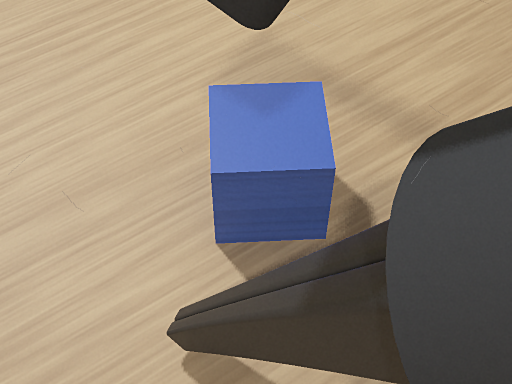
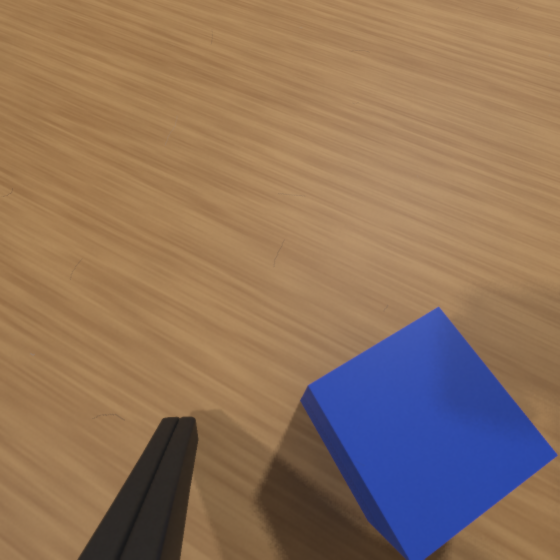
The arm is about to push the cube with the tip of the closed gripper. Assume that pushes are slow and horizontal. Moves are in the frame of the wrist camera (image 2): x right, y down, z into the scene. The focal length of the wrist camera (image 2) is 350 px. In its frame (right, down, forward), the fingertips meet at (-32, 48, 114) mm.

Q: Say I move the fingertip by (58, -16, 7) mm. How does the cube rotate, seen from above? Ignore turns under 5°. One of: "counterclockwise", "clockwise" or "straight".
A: clockwise
